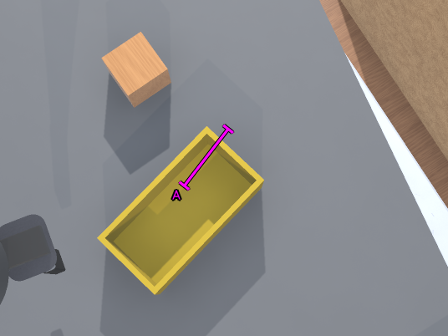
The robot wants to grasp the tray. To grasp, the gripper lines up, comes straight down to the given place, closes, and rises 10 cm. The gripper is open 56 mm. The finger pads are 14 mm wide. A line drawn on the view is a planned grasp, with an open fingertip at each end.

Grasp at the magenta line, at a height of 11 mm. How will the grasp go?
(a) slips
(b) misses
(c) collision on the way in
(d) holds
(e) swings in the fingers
d
